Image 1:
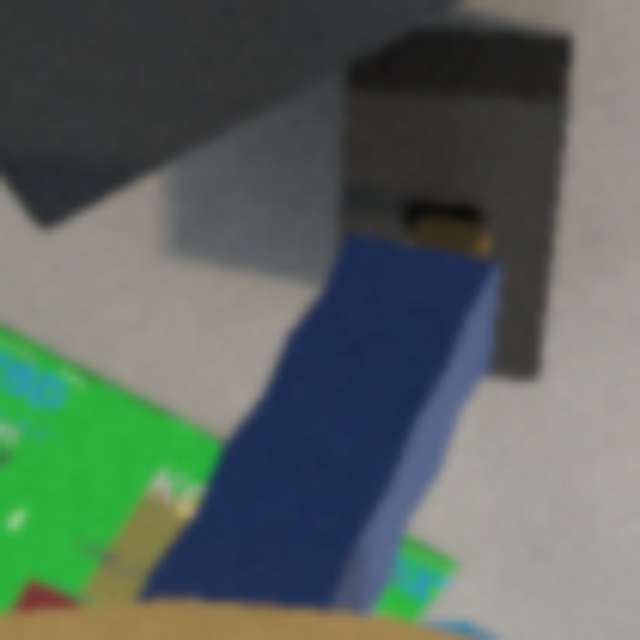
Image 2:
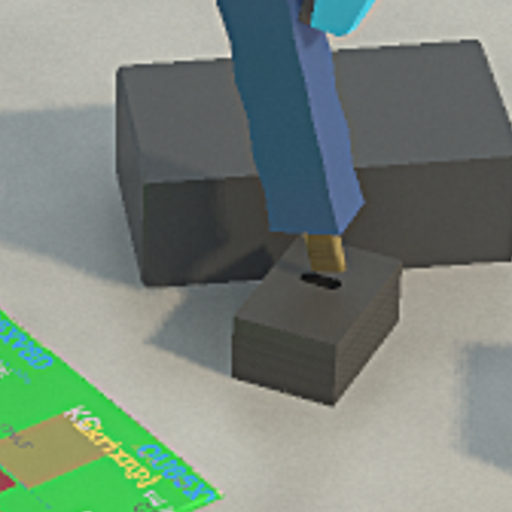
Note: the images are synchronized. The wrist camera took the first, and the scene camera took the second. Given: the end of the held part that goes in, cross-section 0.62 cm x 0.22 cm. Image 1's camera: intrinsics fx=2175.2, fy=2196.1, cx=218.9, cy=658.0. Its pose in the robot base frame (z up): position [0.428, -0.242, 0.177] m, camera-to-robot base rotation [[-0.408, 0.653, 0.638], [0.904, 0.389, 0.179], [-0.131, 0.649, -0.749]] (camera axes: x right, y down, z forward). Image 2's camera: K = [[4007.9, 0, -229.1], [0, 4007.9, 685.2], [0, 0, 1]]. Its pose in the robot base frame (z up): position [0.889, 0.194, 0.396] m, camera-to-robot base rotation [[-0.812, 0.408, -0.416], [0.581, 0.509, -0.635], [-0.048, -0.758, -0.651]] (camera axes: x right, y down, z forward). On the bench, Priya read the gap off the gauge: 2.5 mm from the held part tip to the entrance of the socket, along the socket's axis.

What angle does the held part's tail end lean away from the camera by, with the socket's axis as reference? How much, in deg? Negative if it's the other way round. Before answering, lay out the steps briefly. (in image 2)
If it were straight, the held part would be seen about 55° from end-on
It's seen about 58° from end-on
Its tail end leans 58 - 55 = 3° away from the camera, so its tip points toward the camera
Final answer: 3

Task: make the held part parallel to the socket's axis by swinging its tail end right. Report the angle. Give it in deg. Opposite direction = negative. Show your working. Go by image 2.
Tip at (329, 268)
30 mm back along its center line: (293, 113)
If it were straight, that would be at (337, 113)
The difference has a component of 43.5 px left
At about 6.32 px/mm, that's 43.5 / 6.32 = 6.9 mm
Its tail end leans asin(6.9 / 30) = 13° that way, so its tip points right
Final answer: 13

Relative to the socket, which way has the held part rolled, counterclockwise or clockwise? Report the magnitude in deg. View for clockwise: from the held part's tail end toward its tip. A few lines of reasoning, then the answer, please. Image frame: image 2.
Across its tip, its midline runs from (312, 267) to (346, 270)
Matched to the socket, that would run from (312, 267) to (346, 270)
So it's rolled about 0°
Final answer: 0 deg

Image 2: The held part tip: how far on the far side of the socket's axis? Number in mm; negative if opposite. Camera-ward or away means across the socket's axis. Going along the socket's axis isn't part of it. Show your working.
Image 2: tip at (329, 268), socket at (320, 280)
Image 1: tip at (454, 232), socket at (441, 219)
Let g be the gap along the axis, d the offset away from image 2's camera, and s the offset to the right in image 2
s ≈ 1.3 mm
In image 2 it looks 2.0 mm out along the axis: 0.82 g + 0.57 d = 2.0
In image 1 it looks 1.0 mm out along the axis: 0.49 g - 0.79 d - 0.36 s = 1.0
Solving: g = 2.6 mm, d = -0.2 mm
Final answer: -0.2
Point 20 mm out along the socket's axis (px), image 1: (427, 348)
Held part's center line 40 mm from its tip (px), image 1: (299, 530)
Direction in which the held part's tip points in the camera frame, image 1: [0.35, -0.66, 0.67]
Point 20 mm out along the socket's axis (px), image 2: (325, 178)
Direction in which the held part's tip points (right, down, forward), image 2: [0.27, 0.77, 0.58]
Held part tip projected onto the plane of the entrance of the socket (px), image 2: (328, 281)
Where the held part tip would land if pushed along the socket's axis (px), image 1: (456, 216)
